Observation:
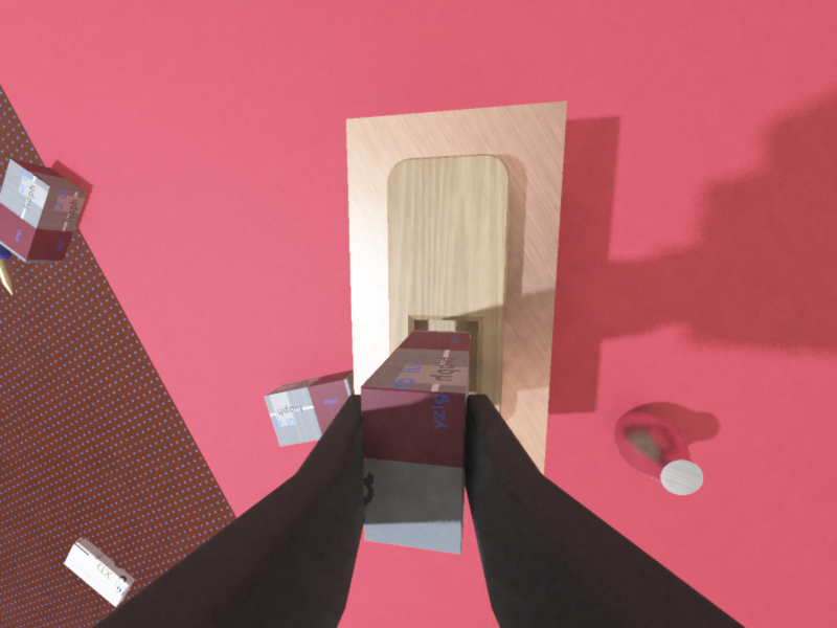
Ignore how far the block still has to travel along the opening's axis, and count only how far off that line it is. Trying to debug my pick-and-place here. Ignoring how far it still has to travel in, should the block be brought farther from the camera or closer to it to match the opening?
Farther

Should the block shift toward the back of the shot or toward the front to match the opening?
Toward the back
